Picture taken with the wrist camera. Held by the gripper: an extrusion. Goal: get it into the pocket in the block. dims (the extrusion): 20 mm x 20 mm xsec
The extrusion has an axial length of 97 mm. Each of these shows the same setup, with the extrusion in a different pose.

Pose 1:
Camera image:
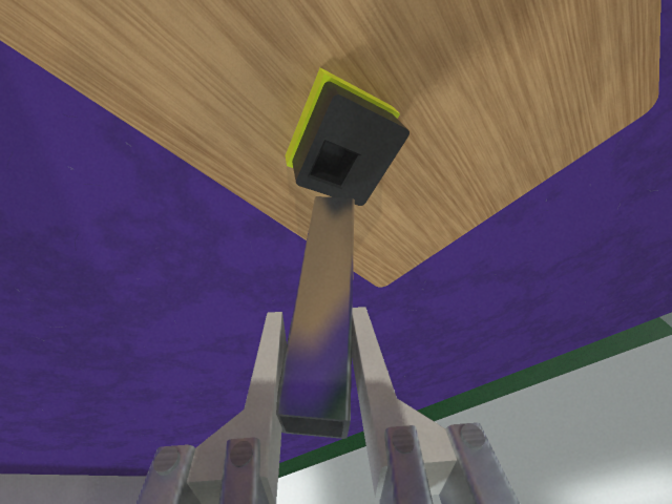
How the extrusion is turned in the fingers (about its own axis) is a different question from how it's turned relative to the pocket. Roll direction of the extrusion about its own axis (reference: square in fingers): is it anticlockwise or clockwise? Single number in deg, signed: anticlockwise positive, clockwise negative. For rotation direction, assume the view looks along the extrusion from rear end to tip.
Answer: 0

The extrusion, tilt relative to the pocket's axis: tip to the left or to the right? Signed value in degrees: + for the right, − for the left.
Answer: 14

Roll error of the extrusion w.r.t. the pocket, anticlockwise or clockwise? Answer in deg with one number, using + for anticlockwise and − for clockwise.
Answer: 26

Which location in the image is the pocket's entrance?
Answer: [334, 166]

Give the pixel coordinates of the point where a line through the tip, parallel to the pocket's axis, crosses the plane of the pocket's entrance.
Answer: [324, 185]

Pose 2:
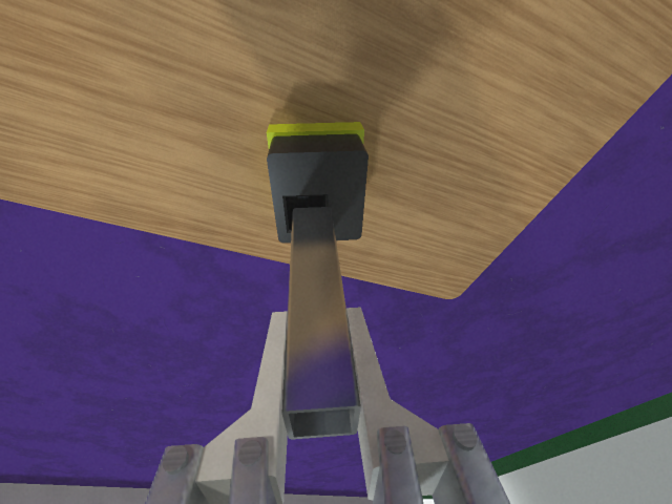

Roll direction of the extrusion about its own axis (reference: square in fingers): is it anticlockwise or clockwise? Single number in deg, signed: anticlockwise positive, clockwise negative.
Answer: 0

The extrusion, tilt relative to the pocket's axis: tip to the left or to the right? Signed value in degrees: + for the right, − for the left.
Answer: 0

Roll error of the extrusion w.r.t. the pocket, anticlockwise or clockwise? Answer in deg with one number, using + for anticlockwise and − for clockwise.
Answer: 0

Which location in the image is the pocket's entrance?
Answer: [306, 214]

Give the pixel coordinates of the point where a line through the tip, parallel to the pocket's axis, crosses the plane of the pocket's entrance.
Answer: [312, 220]

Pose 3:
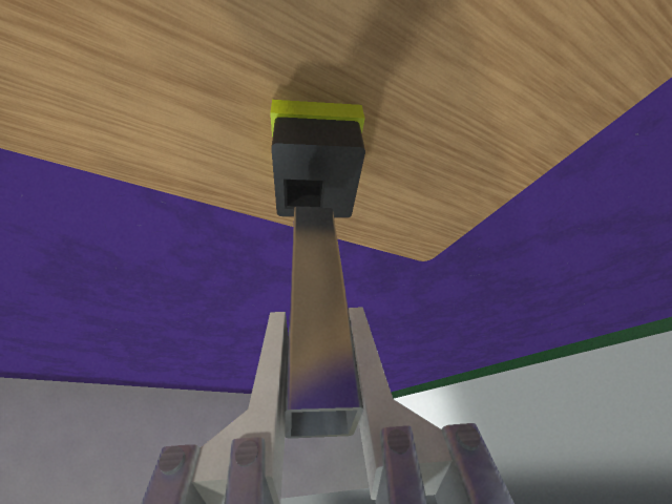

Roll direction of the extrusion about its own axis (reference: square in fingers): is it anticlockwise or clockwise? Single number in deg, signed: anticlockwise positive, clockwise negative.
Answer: -6

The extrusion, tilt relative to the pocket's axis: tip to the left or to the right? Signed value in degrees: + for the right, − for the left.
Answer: -1

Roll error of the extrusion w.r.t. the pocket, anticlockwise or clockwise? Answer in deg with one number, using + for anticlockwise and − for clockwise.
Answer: -1

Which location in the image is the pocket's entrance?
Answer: [304, 195]

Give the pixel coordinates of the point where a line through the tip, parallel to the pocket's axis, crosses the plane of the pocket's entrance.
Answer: [312, 192]

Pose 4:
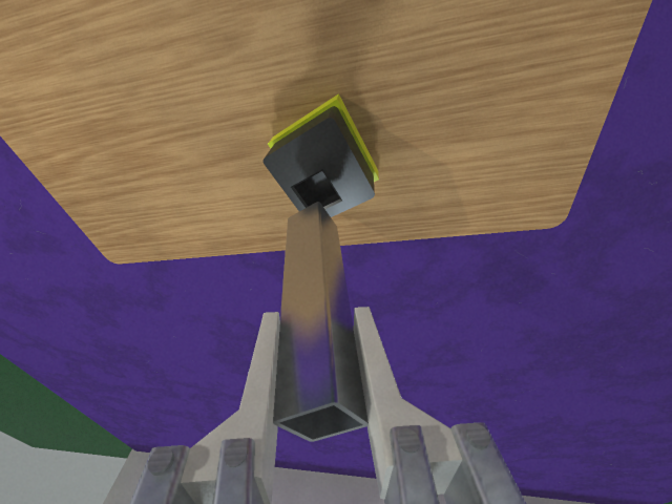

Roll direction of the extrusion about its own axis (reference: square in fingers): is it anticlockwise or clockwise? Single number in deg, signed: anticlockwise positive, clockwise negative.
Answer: 30

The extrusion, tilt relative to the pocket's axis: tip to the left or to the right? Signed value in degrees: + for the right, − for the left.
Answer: -9

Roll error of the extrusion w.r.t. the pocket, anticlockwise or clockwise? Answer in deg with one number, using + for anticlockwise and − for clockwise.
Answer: -1

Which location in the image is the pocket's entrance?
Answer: [316, 193]

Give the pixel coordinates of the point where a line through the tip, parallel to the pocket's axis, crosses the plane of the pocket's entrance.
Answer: [319, 197]

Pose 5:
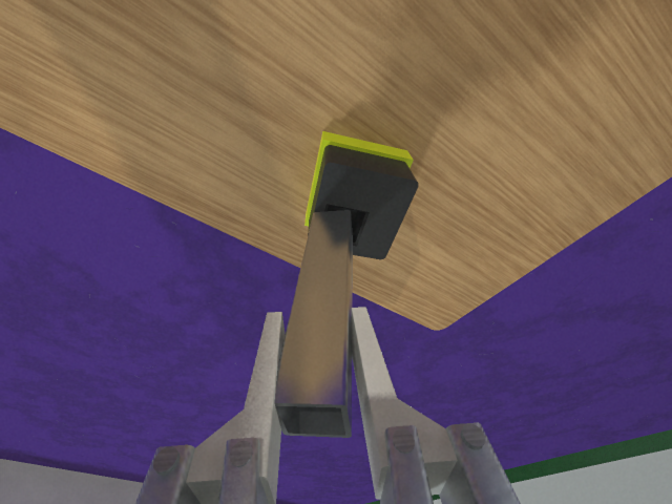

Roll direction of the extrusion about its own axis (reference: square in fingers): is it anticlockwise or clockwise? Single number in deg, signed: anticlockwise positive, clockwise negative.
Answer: 6

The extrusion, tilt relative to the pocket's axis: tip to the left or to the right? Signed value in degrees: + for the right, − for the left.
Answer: 5

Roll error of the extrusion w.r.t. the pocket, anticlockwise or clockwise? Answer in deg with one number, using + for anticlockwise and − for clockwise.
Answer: 19

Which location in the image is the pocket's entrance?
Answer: [342, 226]

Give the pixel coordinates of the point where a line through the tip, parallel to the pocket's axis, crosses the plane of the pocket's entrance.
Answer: [333, 225]
